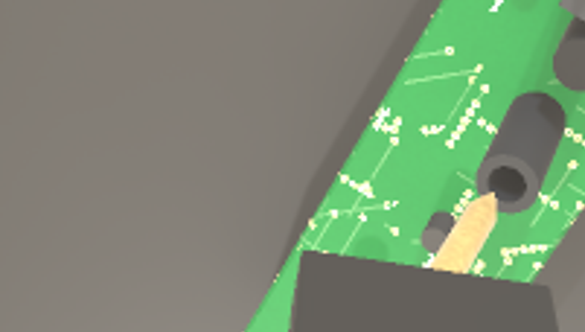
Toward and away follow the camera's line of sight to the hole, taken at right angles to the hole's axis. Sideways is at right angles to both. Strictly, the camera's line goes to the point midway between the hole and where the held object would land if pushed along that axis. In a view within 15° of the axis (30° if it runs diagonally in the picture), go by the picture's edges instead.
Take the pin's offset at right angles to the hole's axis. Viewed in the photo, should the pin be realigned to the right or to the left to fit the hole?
Right
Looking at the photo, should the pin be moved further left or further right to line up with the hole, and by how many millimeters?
Further right, 0.9 mm
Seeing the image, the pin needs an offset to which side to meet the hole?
The right
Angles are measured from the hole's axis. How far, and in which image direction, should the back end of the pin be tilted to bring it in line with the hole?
2.6° to the right
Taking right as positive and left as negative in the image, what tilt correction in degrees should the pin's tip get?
-2.6°
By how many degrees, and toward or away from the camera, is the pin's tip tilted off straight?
2.7 degrees, away from the camera.
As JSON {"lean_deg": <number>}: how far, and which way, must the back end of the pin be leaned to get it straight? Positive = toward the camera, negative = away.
{"lean_deg": -2.7}
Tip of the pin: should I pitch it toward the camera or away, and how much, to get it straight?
Toward, 2.7°
